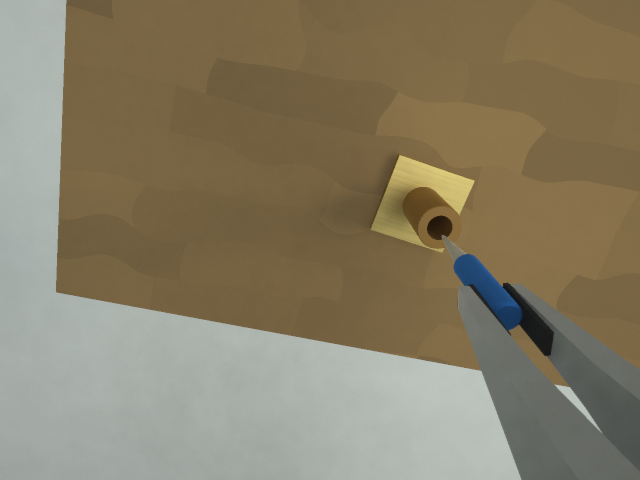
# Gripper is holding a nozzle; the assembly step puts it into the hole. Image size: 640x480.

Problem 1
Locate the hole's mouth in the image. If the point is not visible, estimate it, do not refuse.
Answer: (439, 227)
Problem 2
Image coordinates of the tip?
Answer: (442, 236)
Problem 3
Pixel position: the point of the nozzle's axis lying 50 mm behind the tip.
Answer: (471, 272)
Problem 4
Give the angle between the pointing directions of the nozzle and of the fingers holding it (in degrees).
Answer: 0 degrees
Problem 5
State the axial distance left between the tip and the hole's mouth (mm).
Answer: 16.2 mm
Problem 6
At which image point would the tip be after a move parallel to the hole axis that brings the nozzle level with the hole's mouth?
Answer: (435, 227)
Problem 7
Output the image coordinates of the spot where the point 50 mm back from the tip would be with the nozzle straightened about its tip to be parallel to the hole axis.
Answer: (471, 272)
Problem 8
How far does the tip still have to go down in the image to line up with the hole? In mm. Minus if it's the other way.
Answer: +0.4
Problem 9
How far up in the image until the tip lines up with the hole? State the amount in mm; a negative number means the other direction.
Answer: -0.4
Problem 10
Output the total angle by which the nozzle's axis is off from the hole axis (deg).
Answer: 0 degrees
